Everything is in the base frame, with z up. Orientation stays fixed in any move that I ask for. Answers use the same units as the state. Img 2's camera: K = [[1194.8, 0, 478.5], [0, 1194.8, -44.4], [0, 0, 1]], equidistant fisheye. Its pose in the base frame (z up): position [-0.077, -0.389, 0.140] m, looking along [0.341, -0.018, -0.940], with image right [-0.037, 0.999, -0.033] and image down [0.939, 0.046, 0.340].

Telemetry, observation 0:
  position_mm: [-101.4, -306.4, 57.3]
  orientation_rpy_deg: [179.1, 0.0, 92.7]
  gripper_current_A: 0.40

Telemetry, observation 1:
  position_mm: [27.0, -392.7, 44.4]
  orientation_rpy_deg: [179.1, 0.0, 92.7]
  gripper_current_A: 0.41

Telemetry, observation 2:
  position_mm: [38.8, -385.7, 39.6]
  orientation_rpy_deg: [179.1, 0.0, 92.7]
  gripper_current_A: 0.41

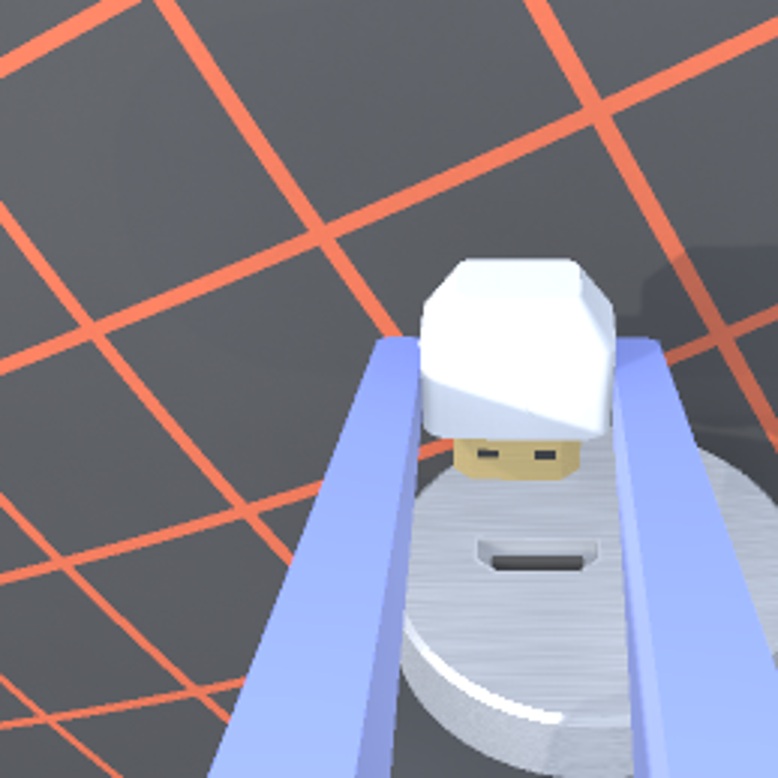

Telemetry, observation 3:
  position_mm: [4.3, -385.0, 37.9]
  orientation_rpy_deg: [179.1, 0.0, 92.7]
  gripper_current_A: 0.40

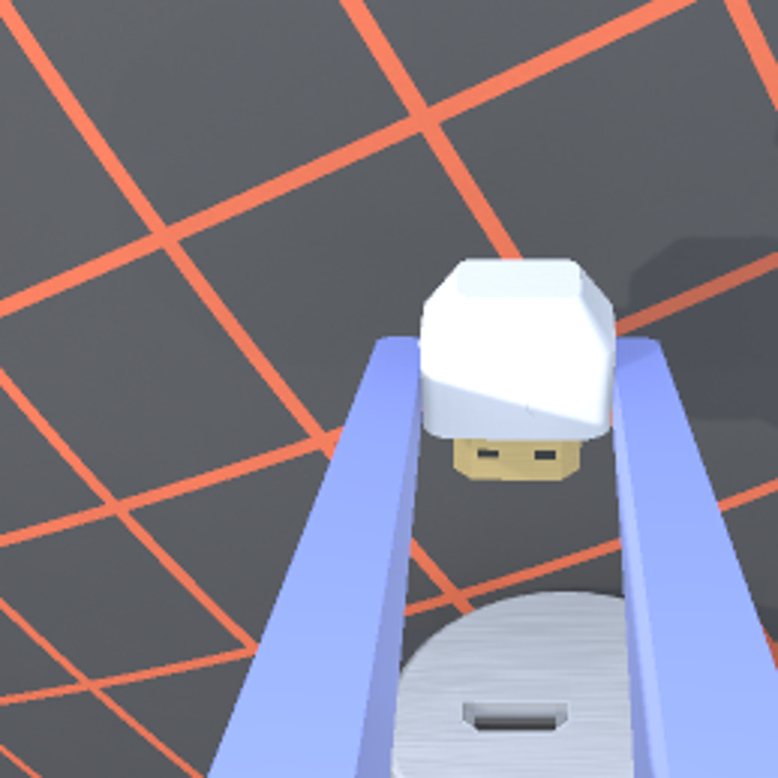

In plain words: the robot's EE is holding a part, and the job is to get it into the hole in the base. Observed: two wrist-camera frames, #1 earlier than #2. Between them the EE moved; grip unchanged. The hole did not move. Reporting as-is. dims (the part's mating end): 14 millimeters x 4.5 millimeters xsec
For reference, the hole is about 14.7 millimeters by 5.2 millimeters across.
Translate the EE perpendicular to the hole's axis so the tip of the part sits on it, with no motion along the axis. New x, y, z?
[4.3, -384.7, 38.0]
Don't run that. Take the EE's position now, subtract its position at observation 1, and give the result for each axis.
[-22.7, 7.7, -6.5]
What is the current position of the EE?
[4.3, -385.0, 37.9]
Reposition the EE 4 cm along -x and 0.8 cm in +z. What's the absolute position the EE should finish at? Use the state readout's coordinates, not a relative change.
[-35.7, -385.0, 45.9]
